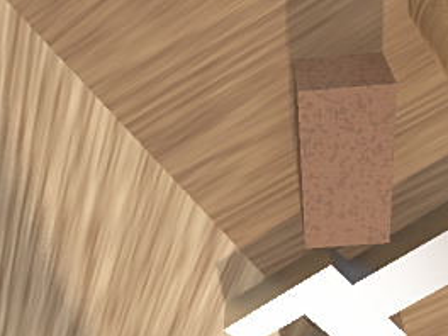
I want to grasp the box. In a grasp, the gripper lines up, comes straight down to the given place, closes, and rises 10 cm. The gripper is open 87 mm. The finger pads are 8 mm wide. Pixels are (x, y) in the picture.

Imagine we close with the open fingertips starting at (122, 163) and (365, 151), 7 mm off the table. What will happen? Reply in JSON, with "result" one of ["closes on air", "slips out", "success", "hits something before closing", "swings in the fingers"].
{"result": "hits something before closing"}
